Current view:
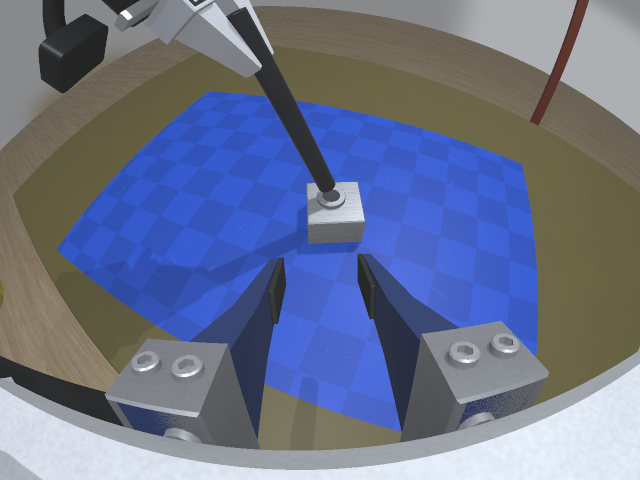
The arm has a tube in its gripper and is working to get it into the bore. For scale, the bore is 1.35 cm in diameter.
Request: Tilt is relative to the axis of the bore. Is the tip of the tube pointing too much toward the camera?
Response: No
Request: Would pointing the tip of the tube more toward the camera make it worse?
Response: No
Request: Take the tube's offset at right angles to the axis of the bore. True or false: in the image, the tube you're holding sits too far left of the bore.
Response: True
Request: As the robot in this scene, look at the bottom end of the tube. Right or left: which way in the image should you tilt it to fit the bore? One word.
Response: left
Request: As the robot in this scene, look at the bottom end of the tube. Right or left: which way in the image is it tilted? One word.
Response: right
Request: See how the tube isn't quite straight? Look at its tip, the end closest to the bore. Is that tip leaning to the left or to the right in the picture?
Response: Right
